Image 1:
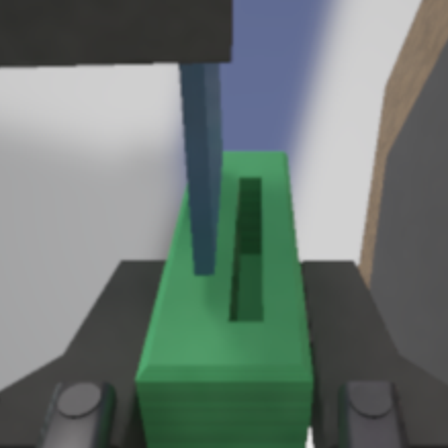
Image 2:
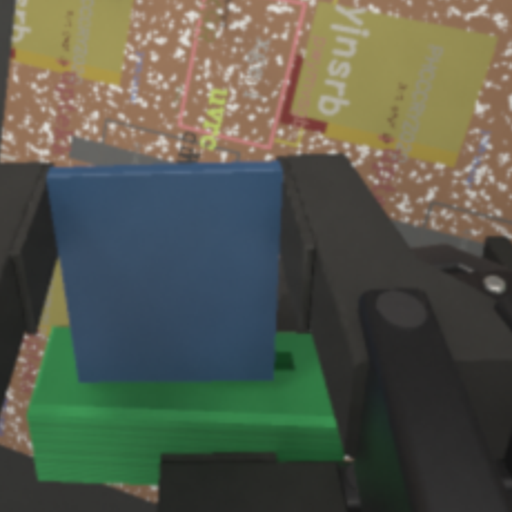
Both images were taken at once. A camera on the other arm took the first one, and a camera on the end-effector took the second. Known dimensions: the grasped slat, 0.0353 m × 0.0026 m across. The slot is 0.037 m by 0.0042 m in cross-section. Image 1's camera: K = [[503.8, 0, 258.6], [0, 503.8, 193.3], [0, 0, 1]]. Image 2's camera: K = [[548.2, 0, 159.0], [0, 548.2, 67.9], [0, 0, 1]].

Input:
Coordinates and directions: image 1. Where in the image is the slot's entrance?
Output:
(248, 234)
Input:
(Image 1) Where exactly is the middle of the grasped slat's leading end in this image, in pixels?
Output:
(211, 206)
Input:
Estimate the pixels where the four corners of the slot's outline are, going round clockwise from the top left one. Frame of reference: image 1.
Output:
(238, 176), (262, 176), (263, 321), (228, 321)
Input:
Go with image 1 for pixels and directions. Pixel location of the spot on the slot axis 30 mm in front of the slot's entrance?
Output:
(246, 31)
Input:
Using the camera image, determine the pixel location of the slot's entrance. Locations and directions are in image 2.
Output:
(197, 357)
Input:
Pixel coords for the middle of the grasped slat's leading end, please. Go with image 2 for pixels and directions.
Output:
(175, 375)
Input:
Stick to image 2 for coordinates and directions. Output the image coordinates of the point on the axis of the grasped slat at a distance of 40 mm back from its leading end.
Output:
(164, 195)
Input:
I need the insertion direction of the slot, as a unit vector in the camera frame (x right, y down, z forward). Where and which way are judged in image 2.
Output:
[0.03, 0.92, 0.39]
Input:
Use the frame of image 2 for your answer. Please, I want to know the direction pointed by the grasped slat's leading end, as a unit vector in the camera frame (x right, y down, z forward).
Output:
[0.05, 0.92, 0.39]
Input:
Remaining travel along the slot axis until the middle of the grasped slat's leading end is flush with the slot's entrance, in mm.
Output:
2.5 mm
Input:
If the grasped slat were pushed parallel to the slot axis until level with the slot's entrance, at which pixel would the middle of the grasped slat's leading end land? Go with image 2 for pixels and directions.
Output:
(175, 385)
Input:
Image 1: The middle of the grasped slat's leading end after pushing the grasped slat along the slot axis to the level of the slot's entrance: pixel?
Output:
(212, 219)
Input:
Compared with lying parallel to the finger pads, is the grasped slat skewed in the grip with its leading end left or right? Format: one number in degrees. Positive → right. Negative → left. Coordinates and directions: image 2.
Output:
0
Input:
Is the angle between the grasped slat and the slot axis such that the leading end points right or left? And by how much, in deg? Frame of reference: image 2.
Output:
Right, 1°
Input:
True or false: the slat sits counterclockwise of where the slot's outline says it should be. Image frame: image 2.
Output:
True.
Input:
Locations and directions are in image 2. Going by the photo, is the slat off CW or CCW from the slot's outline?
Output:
It's off 2° CCW.
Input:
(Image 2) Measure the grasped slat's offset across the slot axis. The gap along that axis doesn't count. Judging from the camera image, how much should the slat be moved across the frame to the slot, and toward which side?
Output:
4.2 mm toward the right
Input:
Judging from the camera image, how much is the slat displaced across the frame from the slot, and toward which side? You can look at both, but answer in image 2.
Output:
4.2 mm toward the left
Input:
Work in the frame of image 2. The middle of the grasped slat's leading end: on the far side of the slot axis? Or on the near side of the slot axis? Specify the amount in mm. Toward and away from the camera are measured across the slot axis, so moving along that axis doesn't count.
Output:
Near side, 5.8 mm
